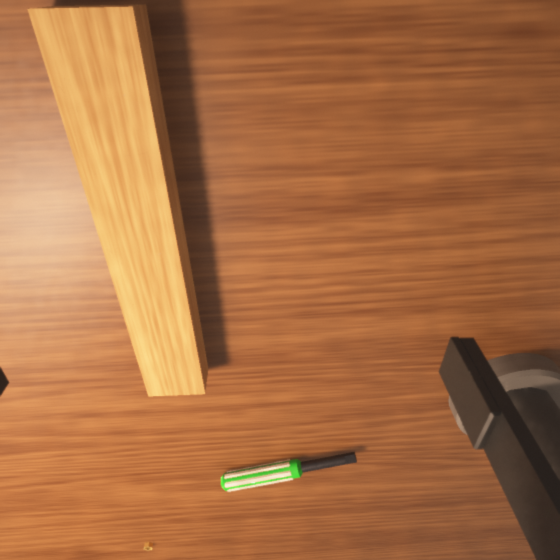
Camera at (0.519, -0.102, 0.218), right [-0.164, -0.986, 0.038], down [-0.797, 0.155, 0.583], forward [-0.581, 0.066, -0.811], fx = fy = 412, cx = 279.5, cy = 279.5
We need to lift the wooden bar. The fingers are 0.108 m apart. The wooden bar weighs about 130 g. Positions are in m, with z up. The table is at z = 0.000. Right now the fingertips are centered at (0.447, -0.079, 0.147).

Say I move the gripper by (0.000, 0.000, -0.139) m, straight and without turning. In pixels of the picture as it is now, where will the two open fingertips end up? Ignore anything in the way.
(139, 161) and (348, 160)

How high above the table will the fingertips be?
0.008 m

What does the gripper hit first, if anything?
The wooden bar
